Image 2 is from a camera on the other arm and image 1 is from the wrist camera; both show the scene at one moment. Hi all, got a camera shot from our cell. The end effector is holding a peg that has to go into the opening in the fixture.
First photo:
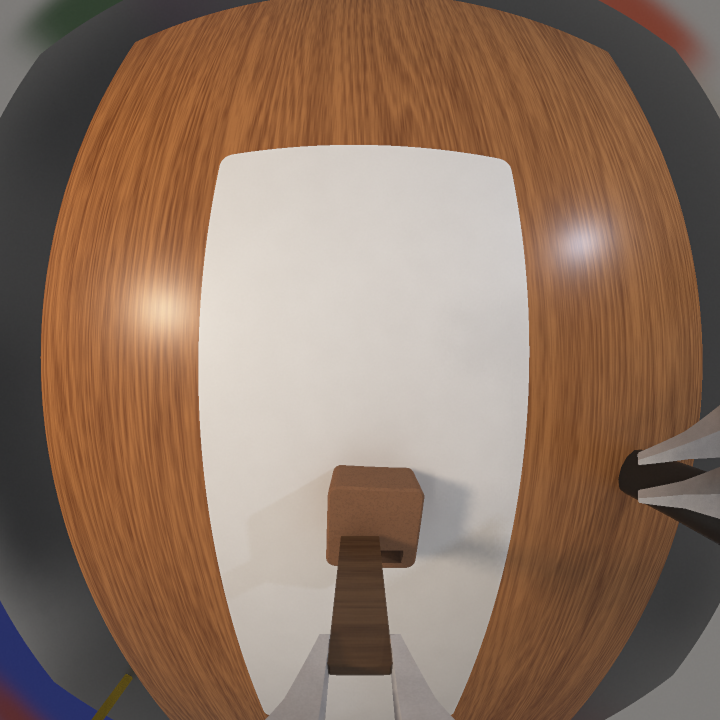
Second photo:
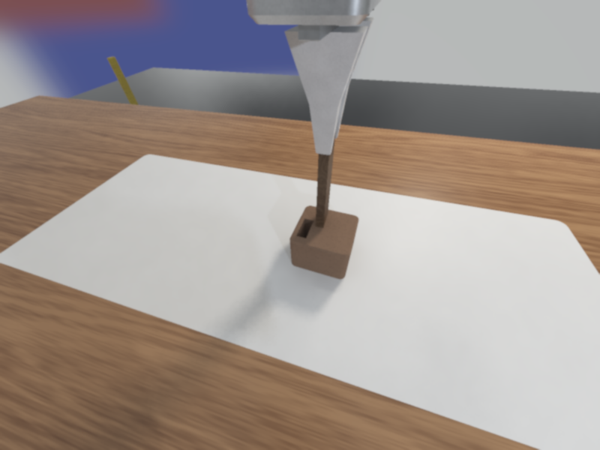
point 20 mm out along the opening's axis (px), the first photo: (384,574)
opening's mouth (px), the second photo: (305,227)

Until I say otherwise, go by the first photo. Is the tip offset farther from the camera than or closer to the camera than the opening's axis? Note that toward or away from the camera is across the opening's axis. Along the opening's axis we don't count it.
closer
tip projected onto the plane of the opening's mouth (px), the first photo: (359,539)

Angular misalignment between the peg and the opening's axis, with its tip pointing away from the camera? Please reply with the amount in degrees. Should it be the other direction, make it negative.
0
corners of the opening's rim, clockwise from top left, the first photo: (363,550), (403,550), (401,563), (362,562)
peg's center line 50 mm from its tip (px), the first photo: (359,588)
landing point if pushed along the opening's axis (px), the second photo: (321,220)
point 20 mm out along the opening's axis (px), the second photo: (305,214)
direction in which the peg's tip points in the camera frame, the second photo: [0.02, 0.69, 0.72]
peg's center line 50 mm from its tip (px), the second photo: (324,182)
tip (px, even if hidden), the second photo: (321,220)
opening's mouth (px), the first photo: (382,557)
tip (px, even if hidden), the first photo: (359,540)
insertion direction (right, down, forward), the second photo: [0.02, 0.69, 0.72]
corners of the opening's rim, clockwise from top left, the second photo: (304,218), (313,220), (305,238), (296,235)

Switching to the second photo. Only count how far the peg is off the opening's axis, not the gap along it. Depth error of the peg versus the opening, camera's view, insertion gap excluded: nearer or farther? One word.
farther

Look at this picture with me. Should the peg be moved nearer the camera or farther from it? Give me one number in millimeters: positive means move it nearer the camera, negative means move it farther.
+12 mm

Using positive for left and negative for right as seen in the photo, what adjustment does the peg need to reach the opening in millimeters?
+18 mm

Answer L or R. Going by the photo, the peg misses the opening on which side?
R
